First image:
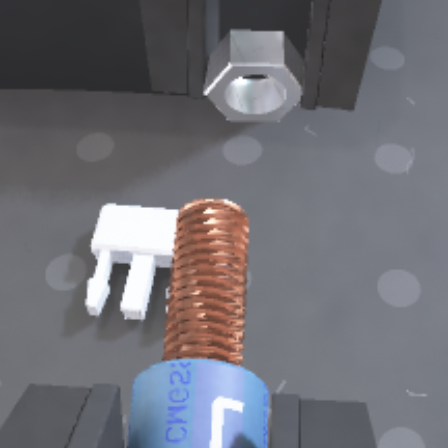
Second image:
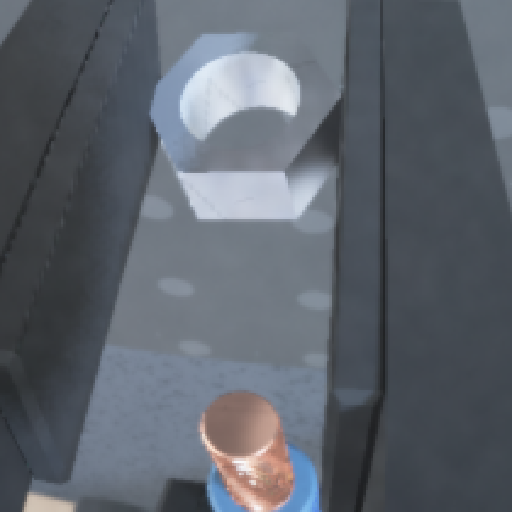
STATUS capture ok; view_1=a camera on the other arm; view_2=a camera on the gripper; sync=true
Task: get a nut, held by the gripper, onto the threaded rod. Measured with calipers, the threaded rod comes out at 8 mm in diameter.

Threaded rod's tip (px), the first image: [212, 218]
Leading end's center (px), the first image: [255, 95]
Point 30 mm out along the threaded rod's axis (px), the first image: [228, 37]
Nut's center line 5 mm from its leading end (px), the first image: [255, 69]
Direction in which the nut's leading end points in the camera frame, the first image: [0.02, 0.94, -0.35]
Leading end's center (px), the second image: [255, 151]
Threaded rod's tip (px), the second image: [239, 424]
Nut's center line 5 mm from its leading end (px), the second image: [244, 113]
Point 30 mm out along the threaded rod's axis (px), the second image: [185, 268]
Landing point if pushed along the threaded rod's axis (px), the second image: [288, 332]
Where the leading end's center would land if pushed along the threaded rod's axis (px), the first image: [247, 273]
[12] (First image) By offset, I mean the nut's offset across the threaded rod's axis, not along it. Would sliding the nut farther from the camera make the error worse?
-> Yes
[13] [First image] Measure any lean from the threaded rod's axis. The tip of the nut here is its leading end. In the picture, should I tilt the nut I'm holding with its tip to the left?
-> Yes
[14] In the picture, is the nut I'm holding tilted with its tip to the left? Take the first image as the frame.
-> No
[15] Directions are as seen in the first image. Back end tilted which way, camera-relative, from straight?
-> Toward the camera.
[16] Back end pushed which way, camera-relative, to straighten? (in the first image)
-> Away from the camera.
